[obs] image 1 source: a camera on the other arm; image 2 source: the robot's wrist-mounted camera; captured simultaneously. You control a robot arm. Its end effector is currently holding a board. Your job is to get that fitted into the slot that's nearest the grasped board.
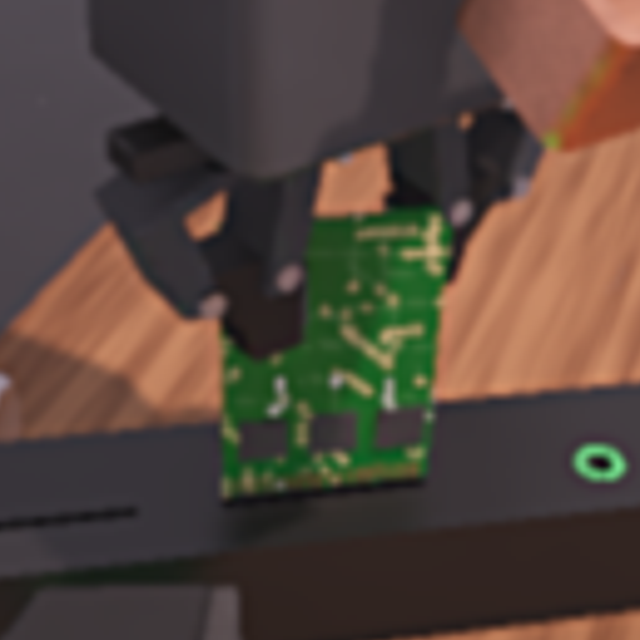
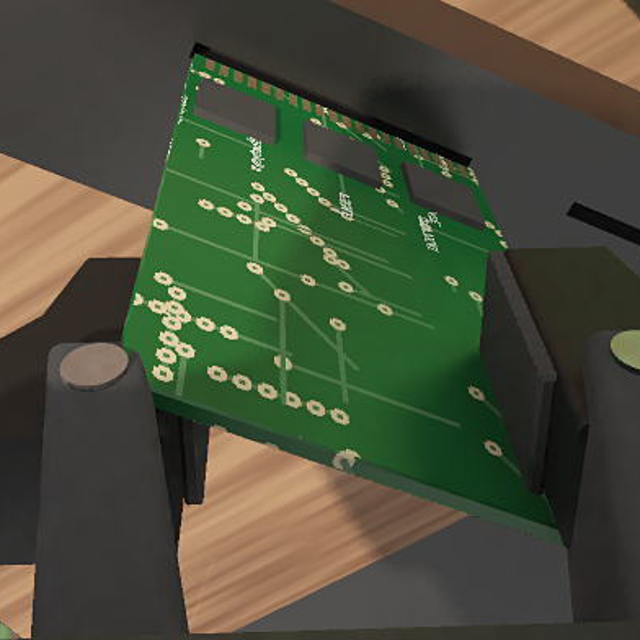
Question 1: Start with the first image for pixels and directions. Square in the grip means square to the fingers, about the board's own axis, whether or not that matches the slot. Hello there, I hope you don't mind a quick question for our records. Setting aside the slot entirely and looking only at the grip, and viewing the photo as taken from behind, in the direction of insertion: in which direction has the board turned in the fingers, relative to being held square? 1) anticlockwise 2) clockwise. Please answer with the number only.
2
